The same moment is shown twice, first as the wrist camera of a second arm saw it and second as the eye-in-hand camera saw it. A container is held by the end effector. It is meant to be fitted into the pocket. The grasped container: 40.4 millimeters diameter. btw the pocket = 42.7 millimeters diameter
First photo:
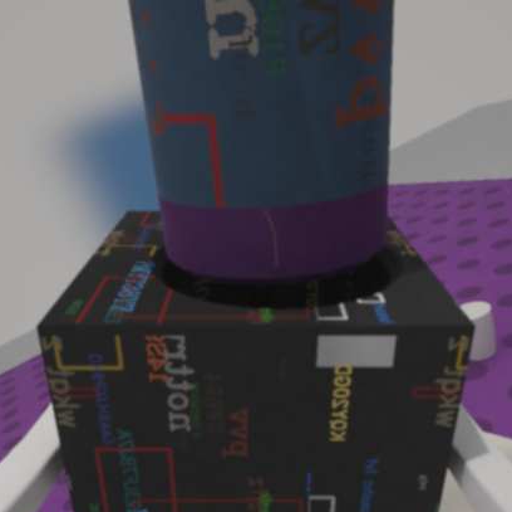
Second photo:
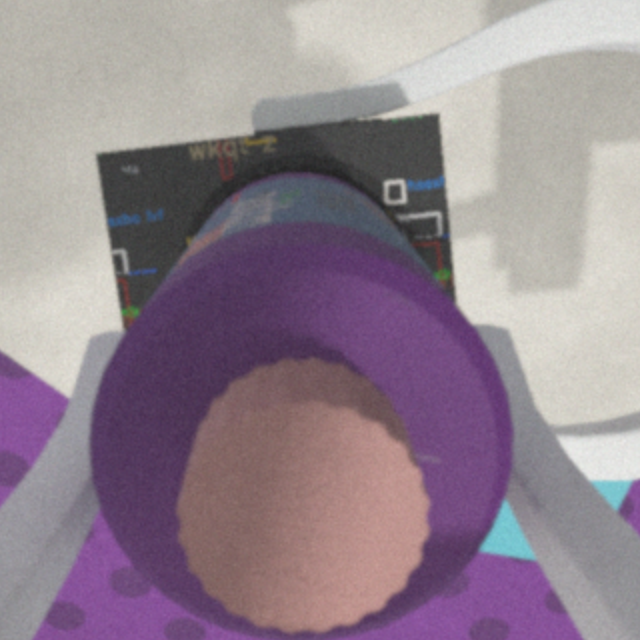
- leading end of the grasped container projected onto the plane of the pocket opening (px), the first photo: [275, 257]
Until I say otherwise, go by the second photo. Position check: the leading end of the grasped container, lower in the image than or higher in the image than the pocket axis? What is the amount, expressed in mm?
0.0 mm
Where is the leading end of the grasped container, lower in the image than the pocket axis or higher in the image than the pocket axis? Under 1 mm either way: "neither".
neither
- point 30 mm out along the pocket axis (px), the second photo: [303, 303]
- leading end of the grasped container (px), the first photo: [275, 249]
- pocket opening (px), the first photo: [275, 258]
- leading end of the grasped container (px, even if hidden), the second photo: [299, 281]
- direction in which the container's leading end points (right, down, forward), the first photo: [0.07, 0.89, 0.45]
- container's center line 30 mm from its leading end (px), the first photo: [265, 73]
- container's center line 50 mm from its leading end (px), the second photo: [300, 354]
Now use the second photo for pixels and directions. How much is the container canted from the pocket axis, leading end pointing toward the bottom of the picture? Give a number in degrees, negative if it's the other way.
-4
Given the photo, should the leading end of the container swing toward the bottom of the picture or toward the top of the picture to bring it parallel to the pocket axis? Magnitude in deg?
down, 4°
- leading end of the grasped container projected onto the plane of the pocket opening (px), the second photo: [299, 280]
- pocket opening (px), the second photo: [302, 280]
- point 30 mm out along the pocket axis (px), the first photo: [278, 82]
